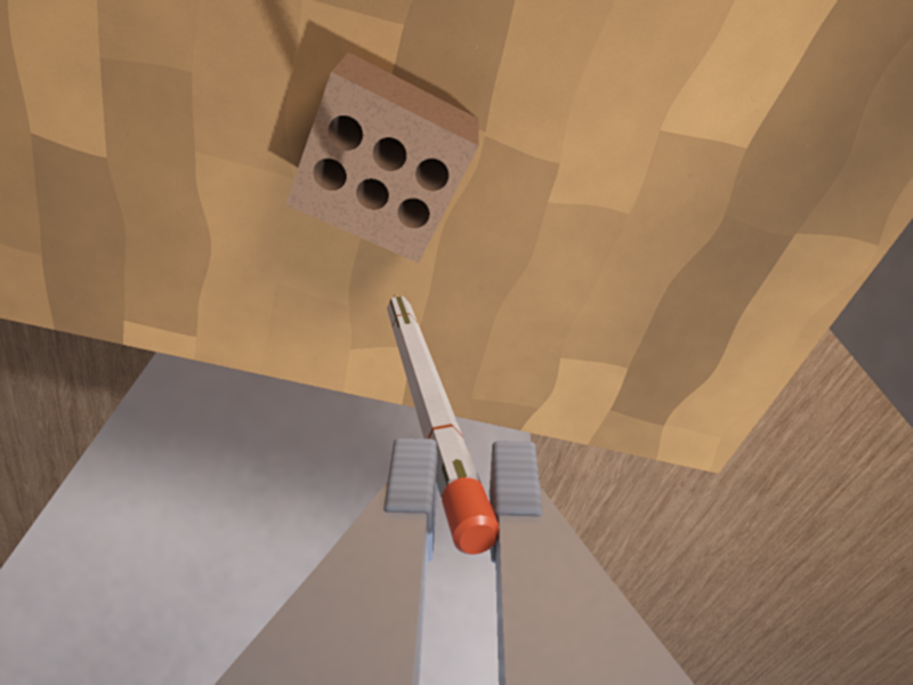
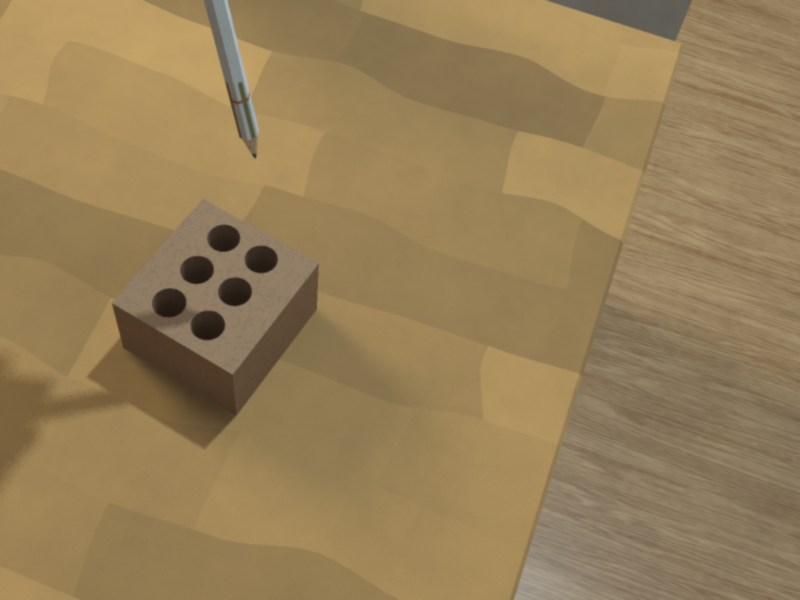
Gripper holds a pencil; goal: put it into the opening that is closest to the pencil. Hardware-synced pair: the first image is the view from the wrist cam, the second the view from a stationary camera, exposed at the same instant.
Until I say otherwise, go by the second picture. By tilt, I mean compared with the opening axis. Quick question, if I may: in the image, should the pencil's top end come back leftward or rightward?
It should come back 9.6° rightward.

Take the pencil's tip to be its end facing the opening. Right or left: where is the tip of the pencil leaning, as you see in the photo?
right

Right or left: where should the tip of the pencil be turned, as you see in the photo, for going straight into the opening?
left

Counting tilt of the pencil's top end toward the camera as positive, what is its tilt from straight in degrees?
-15.1°

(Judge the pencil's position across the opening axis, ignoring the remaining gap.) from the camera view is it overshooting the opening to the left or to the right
to the left

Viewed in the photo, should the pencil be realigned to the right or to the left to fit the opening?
Right

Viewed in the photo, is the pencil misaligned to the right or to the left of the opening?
Left
